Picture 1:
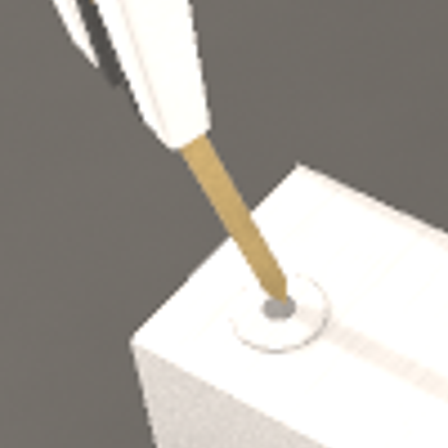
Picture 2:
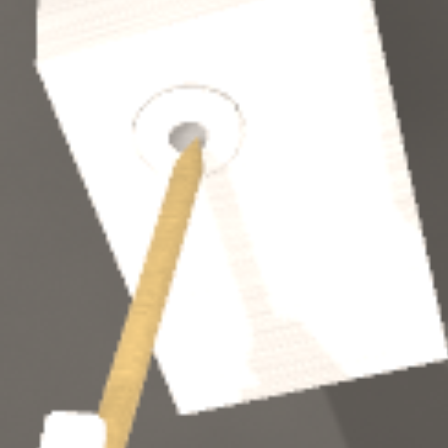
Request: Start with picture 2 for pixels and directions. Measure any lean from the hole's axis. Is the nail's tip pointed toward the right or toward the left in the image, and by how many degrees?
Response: Toward the right, 14°
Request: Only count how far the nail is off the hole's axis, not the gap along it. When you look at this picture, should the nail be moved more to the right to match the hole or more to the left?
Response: left
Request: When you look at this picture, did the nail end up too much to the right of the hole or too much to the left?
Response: right
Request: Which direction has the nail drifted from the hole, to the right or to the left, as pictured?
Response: It has drifted to the right.
